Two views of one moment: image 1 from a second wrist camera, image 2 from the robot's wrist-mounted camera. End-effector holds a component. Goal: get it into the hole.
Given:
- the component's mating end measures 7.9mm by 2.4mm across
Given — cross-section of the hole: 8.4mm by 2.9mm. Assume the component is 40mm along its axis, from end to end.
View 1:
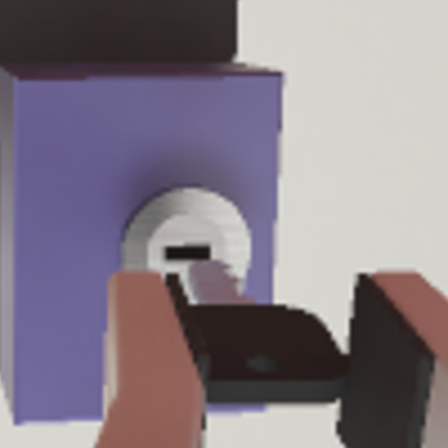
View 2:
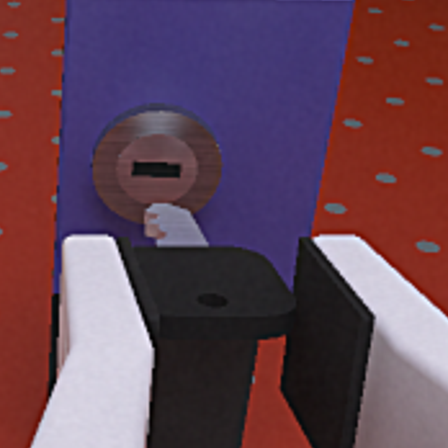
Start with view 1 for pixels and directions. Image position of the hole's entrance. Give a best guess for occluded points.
(187, 253)

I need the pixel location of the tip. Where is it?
(209, 265)

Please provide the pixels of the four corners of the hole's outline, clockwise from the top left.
(163, 245), (211, 244), (210, 261), (162, 262)

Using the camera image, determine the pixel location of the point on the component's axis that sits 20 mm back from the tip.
(236, 321)

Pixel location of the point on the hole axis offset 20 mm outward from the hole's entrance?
(224, 285)

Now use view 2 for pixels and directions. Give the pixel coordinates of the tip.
(160, 210)

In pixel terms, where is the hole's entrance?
(156, 169)

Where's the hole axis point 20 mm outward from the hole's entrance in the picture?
(164, 228)

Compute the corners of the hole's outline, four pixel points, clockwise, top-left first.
(132, 161), (181, 163), (180, 178), (131, 176)

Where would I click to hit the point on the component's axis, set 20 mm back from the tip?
(186, 261)

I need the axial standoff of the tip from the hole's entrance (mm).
13

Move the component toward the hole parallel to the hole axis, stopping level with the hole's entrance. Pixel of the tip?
(156, 175)

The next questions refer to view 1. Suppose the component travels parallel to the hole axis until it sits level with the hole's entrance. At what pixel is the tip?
(187, 247)

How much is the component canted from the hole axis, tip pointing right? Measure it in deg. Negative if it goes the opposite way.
6

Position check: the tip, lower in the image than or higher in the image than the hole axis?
Higher

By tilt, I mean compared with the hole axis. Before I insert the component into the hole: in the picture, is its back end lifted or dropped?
Dropped

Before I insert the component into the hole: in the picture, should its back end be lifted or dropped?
Lifted

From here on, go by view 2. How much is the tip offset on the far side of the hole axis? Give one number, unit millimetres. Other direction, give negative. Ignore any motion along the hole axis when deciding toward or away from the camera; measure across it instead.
1

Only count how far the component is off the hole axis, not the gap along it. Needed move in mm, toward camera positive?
1 mm
